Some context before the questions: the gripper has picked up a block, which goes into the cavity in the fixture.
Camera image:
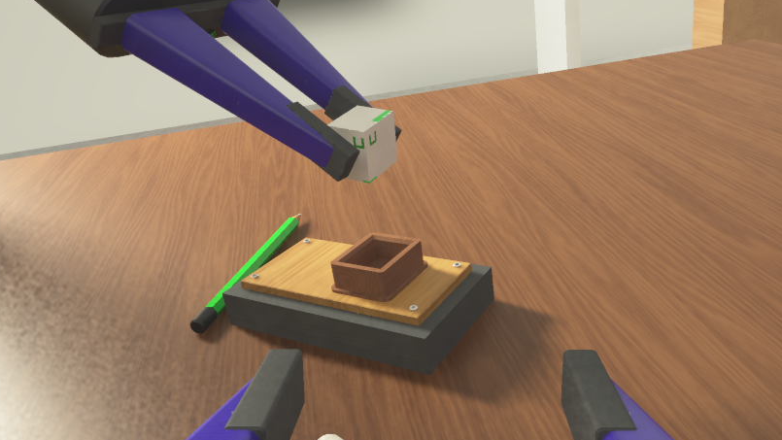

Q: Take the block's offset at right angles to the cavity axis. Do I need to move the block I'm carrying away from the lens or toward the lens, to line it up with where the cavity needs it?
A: I need to move it away from the lens.
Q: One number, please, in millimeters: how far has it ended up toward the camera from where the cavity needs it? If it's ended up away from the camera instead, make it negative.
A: +4.1 mm
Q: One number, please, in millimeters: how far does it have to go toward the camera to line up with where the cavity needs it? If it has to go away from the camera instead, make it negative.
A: -4.1 mm
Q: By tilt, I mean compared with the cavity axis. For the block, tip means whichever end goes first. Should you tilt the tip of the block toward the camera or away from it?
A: toward
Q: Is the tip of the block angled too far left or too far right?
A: Too far left
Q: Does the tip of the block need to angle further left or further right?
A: Further right
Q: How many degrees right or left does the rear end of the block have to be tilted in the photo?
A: 3° left.
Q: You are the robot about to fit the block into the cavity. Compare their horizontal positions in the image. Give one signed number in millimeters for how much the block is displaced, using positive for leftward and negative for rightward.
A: -1.6 mm
